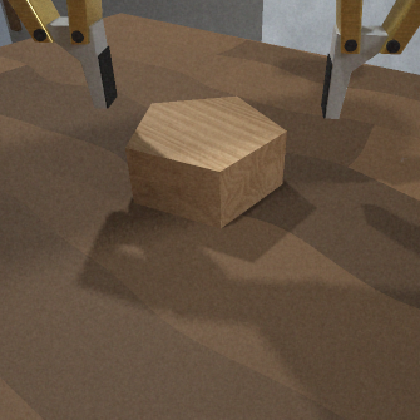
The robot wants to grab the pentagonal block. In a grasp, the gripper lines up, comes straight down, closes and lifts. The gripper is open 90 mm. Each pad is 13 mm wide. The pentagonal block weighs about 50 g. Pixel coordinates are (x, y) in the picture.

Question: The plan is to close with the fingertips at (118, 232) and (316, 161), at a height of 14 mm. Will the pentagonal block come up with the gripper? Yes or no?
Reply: No
